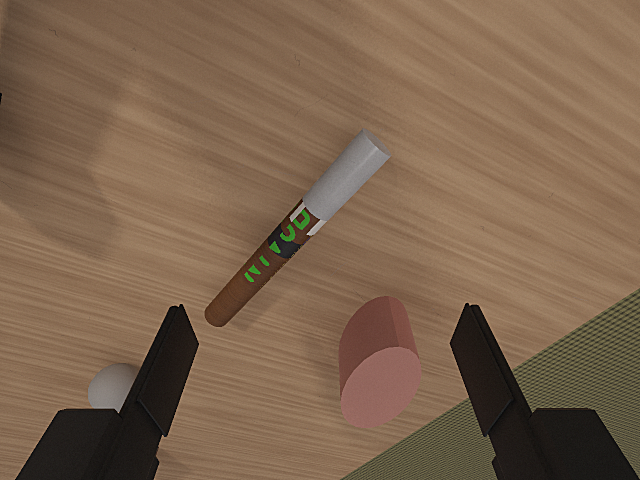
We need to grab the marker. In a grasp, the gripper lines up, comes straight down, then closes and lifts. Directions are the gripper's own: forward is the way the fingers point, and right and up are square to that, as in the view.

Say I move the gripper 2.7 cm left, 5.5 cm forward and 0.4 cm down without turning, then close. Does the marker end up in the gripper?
Yes
